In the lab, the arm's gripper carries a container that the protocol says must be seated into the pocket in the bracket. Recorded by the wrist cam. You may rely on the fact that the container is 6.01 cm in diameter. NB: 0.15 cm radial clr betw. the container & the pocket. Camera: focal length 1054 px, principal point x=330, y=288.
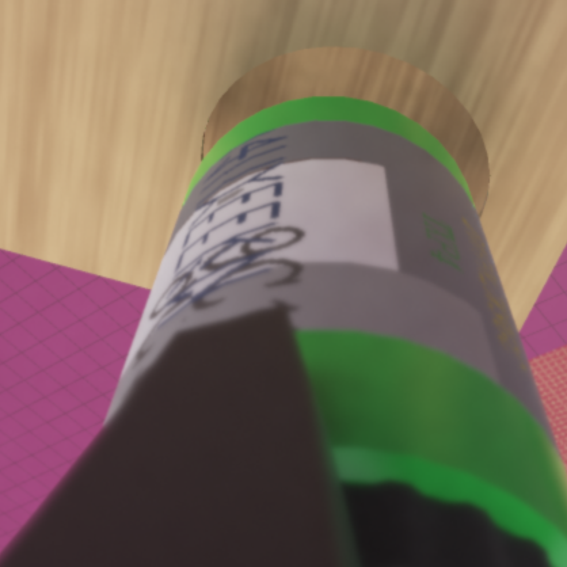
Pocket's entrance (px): x=343, y=177
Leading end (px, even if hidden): x=328, y=237
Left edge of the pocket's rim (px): x=201, y=148
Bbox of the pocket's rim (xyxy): [201, 47, 489, 285]
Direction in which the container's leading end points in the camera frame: [0.00, -0.43, 0.90]
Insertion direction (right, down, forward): [0.13, -0.66, 0.74]
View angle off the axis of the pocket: 36 degrees
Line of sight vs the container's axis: 23 degrees
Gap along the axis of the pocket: 20 mm
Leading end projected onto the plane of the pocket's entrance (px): x=340, y=180

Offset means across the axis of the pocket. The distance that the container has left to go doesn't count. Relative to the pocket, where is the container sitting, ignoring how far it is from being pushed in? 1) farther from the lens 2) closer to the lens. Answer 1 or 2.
1

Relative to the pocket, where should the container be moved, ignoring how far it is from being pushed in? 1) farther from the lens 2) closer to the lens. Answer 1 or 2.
2

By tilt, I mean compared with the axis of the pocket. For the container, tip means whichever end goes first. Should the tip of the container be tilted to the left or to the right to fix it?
The tip should be tilted to the right.

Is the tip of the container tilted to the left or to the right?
The tip is tilted to the left.

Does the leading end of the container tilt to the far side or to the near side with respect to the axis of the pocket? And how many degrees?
Far side, 17 degrees

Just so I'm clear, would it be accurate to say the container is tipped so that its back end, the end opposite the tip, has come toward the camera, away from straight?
Yes
